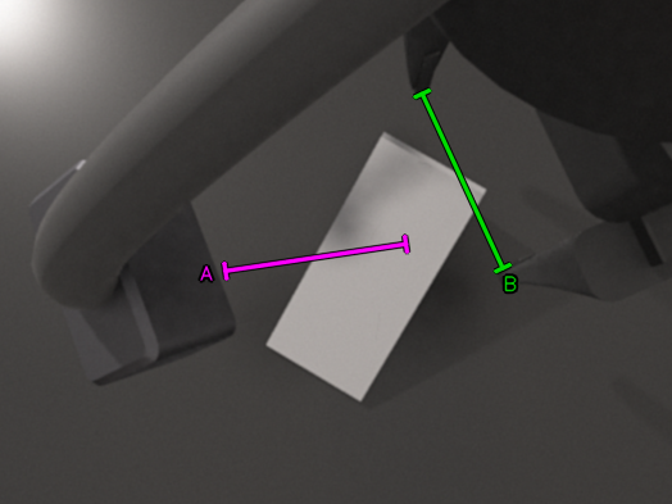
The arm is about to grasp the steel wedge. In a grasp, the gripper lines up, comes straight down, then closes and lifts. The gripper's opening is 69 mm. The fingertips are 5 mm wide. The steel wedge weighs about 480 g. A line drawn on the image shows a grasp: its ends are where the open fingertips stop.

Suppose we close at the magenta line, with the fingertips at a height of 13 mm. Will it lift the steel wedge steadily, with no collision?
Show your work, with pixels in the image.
Open fingertips: (225, 270) and (405, 244)
Way in: a finger hits the steel wedge at (419, 232).
Answer: No.
